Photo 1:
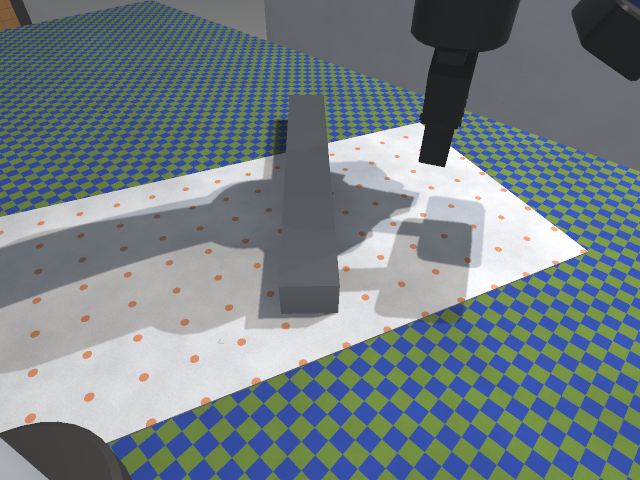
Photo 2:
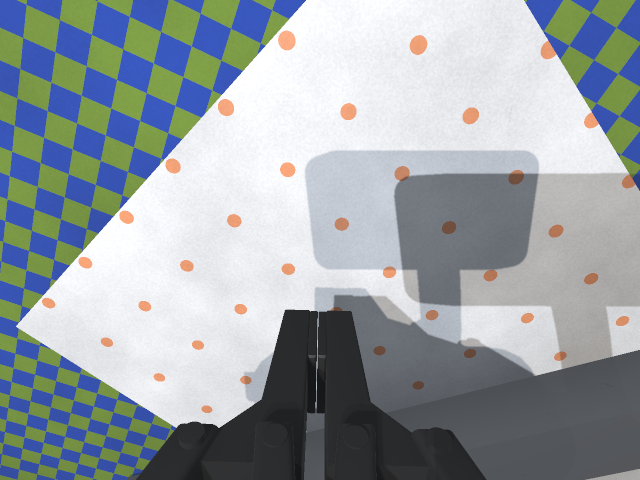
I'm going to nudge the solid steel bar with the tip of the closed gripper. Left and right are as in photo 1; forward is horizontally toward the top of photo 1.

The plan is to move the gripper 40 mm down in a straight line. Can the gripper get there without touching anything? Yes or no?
No
